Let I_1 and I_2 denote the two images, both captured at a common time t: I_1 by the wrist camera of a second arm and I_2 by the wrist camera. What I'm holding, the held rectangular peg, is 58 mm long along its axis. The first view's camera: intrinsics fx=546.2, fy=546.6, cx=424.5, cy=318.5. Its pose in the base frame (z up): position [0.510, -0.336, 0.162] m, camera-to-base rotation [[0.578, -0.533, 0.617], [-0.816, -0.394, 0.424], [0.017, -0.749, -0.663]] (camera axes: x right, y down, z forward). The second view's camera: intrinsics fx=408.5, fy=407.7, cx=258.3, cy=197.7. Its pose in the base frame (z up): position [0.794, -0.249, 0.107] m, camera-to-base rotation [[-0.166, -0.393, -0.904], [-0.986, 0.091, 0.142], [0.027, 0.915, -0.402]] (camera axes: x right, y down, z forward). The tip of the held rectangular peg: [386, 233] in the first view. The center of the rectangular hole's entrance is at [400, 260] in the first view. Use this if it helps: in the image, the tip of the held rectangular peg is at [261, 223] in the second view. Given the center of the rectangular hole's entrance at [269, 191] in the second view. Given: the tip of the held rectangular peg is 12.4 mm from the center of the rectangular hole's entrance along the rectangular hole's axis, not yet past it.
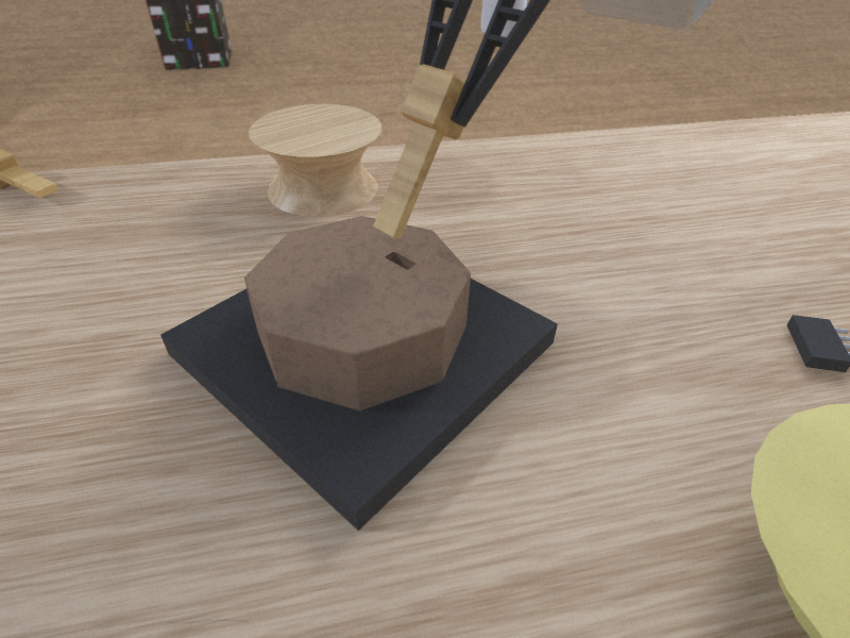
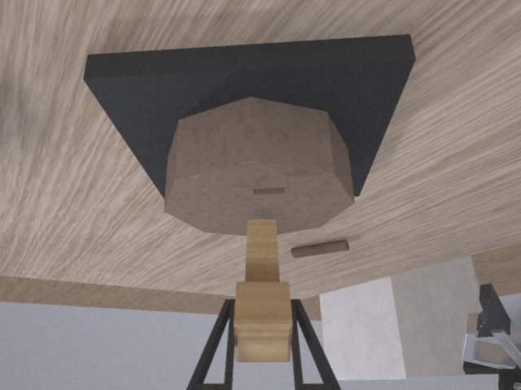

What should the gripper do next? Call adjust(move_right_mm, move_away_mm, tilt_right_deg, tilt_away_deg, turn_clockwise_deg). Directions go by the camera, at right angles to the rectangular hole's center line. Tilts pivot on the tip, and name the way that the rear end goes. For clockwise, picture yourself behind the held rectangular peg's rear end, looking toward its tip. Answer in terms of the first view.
adjust(5.0, 0.0, -24, -25, -4)
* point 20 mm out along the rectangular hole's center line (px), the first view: [399, 215]
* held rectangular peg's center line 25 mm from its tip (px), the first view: [412, 168]
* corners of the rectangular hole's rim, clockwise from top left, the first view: [384, 257], [393, 251], [417, 263], [407, 270]
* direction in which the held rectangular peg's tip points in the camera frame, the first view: [-0.39, 0.89, 0.24]
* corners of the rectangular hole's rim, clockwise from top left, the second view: [253, 188], [284, 187], [284, 193], [254, 194]
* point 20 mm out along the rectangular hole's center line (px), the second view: [271, 238]
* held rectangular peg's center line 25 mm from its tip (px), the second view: [262, 265]
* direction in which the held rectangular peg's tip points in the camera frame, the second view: [0.00, -0.53, 0.85]
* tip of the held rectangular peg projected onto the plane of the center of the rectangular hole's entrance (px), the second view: [260, 195]
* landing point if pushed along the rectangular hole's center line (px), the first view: [387, 260]
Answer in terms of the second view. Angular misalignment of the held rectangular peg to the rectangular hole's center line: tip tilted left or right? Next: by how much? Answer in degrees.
0 deg
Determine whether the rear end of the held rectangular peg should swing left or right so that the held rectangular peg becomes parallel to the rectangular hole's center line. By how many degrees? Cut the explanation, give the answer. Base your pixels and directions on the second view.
0 deg
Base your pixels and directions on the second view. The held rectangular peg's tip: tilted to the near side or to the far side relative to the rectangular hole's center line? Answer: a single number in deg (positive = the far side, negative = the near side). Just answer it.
34
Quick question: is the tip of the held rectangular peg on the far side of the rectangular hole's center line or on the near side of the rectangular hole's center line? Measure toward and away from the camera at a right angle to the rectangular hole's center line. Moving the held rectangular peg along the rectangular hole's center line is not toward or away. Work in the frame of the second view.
far side
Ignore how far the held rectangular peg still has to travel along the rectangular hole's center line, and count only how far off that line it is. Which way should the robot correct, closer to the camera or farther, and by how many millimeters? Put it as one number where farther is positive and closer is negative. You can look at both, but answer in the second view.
-3.6 mm
